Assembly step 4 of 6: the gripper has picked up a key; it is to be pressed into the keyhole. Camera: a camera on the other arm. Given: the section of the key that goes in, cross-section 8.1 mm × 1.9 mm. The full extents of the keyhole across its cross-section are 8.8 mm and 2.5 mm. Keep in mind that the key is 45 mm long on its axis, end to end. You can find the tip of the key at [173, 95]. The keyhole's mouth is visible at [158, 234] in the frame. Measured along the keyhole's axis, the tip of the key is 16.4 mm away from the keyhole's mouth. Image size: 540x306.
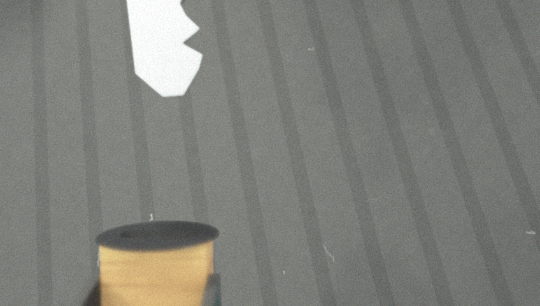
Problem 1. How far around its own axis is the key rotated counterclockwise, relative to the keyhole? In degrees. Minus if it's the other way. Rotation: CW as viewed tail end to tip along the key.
9
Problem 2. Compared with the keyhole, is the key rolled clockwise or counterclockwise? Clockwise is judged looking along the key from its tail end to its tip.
Counterclockwise
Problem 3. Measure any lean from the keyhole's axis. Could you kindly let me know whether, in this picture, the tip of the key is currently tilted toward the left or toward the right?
The tip is tilted toward the right.
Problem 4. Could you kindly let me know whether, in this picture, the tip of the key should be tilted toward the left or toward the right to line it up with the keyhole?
The tip should be tilted toward the left.
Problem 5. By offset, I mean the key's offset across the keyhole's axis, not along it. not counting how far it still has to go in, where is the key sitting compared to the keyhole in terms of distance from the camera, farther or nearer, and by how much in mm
farther, 4 mm
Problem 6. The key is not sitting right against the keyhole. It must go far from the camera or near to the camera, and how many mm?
Near to the camera, by 4 mm.
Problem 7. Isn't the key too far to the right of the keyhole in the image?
Yes
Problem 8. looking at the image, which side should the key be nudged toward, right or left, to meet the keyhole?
left
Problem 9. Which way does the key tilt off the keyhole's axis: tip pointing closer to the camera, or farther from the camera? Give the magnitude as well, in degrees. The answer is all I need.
Closer, 1 deg
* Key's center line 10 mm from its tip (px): [164, 13]
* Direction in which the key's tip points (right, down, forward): [0.09, 0.99, 0.08]
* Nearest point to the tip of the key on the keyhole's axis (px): [156, 94]
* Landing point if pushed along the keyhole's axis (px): [175, 226]
